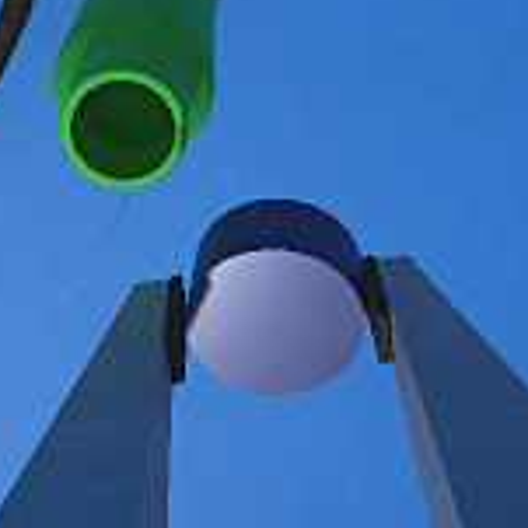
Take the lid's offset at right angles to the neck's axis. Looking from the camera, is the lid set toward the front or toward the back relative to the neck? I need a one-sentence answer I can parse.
It is set toward the back.
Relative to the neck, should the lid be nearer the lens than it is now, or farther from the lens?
Nearer
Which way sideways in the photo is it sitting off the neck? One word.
right
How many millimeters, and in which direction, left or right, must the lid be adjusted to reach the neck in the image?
21.2 mm, left
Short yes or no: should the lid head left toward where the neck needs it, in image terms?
Yes
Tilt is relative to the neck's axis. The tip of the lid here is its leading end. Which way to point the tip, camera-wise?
Away from the camera.
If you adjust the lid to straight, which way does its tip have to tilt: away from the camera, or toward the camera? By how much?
Away from the camera, 8.2 degrees
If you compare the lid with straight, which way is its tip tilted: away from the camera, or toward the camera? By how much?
Toward the camera, 8.2 degrees
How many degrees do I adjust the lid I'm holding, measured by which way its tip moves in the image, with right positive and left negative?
-4.5°
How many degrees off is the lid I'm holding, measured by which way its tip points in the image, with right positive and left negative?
4.5°
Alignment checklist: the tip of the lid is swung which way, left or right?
right
